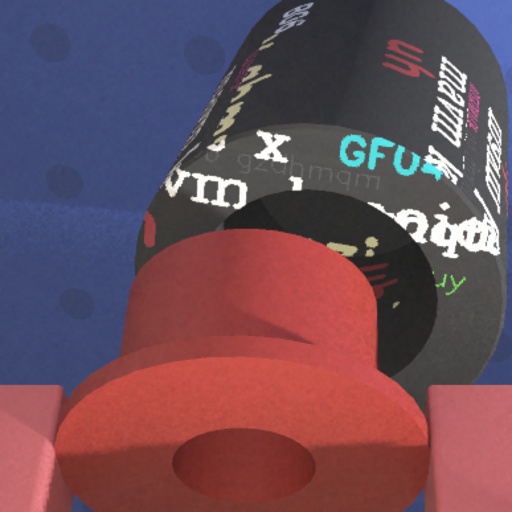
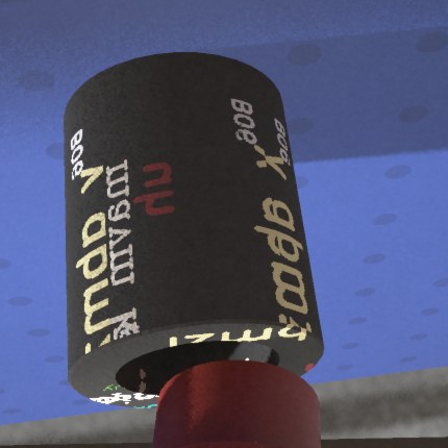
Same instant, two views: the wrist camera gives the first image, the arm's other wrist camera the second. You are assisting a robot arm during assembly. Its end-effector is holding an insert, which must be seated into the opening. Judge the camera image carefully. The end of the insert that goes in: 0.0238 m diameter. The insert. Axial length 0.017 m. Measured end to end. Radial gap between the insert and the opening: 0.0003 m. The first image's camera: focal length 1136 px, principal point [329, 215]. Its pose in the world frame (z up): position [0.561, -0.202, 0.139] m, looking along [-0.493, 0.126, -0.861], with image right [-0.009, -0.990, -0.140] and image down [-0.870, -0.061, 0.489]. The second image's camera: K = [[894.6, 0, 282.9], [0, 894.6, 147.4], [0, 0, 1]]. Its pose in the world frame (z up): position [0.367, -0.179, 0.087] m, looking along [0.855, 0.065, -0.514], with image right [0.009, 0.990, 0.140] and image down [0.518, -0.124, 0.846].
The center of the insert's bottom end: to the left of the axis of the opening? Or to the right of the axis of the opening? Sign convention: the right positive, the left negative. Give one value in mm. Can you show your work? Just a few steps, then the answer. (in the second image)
Leading end at [238, 407], opening at [198, 370]
Gap along the axis ≈ 5.9 mm
Pushed straight in, it lands at [234, 368]
Its miss has a component of 35.5 px to the right
Scale that way ≈ 6.72 px/mm
Offset = 35.5 / 6.72 = 5.3 mm
So: 5.3
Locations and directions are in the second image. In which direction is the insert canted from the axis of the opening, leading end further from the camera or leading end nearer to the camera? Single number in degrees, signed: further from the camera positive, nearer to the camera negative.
17
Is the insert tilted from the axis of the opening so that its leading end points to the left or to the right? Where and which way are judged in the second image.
Right
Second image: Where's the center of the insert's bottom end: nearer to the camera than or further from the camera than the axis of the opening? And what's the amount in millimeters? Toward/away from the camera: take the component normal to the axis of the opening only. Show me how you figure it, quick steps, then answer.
The second image: leading end at [238, 407], opening at [198, 370]
The first image: leading end at [253, 311], opening at [316, 296]
Let g be the gap along the axis, d the offset away from the second image's camera, and s the offset to the right in the second image
s ≈ 5.3 mm
In the second image it looks 6.1 mm out along the axis: 0.95 g + 0.31 d - 0.01 s = 6.1
In the first image it looks 3.0 mm out along the axis: 0.57 g - 0.81 d + 0.16 s = 3.0
Solving: g = 6.0 mm, d = 1.5 mm
So: 1.5 mm further
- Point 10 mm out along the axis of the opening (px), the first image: [300, 355]
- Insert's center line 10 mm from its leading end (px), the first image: [248, 399]
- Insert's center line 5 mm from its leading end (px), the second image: [237, 438]
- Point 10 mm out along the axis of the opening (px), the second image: [205, 438]
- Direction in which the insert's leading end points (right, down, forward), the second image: [0.00, -0.66, 0.75]
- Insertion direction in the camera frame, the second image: [-0.14, -0.85, 0.51]
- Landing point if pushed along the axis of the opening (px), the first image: [264, 278]
